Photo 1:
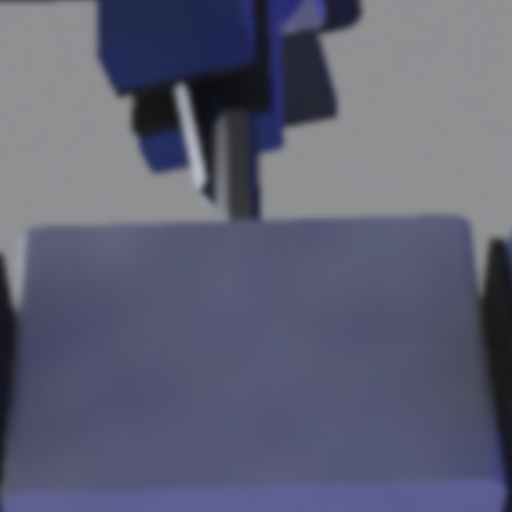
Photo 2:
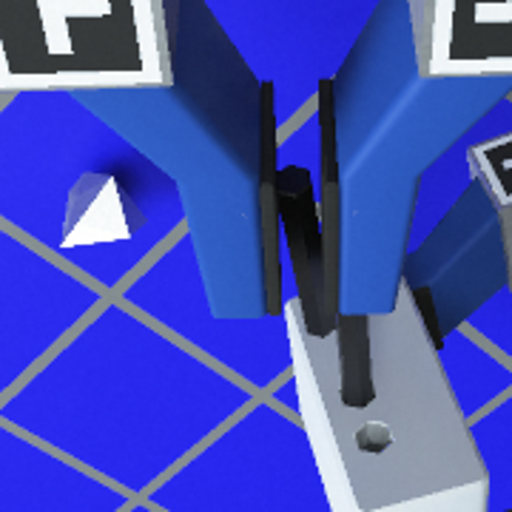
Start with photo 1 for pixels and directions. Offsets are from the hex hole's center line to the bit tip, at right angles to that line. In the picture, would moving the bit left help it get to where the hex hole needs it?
Yes

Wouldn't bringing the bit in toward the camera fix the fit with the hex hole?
Yes

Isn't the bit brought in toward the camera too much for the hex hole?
No

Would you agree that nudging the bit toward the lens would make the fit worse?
No

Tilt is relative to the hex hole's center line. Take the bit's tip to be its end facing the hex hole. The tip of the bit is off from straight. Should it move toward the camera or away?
away

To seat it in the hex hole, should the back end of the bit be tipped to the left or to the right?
right
